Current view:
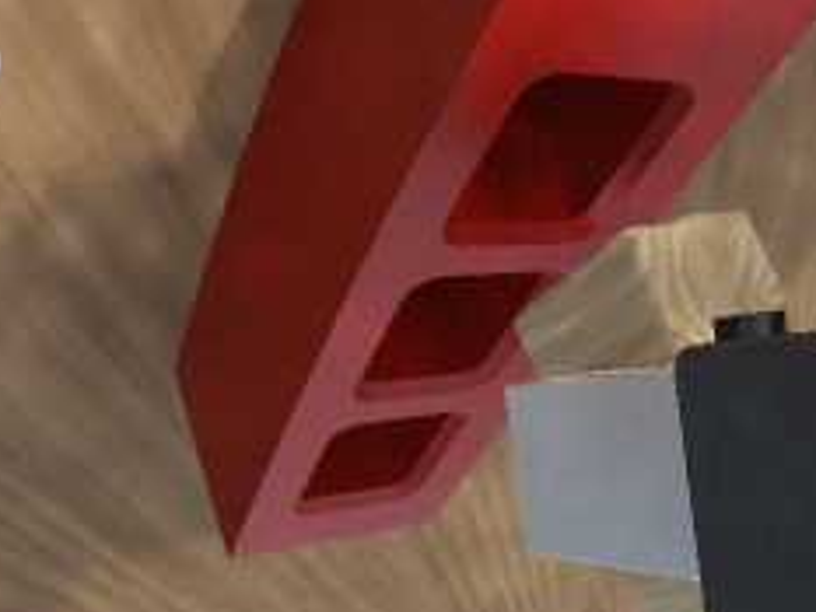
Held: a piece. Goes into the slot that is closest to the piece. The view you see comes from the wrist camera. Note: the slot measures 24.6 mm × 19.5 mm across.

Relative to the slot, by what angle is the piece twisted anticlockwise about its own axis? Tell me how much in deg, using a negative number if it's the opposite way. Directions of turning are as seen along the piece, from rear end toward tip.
0
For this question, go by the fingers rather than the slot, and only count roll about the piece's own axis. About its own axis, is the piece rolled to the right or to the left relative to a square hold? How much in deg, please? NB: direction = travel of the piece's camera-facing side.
1° right
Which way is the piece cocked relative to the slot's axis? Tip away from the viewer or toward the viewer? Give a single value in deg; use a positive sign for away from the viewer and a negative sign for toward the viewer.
-17
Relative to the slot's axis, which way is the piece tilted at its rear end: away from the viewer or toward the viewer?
away
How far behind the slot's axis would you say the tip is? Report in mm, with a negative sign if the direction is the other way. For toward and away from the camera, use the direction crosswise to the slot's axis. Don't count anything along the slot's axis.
1.7
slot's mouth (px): (566, 166)
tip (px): (624, 260)
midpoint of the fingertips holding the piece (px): (681, 436)
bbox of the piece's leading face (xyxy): [513, 204, 739, 315]
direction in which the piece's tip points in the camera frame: [-0.41, -0.91, 0.04]
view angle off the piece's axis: 78°
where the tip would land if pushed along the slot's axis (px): (578, 170)
